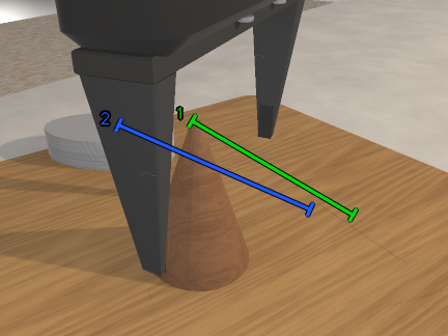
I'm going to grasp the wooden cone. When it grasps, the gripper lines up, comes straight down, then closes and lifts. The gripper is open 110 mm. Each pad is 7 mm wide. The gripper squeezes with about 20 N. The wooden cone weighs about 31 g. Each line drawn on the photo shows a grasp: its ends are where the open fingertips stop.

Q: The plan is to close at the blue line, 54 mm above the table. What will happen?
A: It's held firmly, and lifts cleanly.
